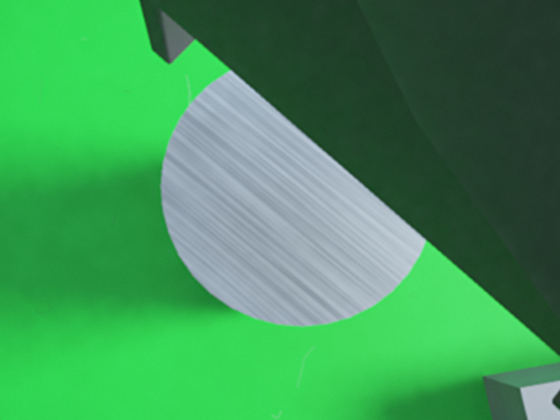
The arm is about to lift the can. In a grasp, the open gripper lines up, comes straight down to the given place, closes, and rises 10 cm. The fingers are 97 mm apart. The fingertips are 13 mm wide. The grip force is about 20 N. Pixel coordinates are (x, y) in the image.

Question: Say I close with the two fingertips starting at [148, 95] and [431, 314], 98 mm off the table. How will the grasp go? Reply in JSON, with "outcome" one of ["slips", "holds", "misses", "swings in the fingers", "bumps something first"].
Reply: {"outcome": "holds"}
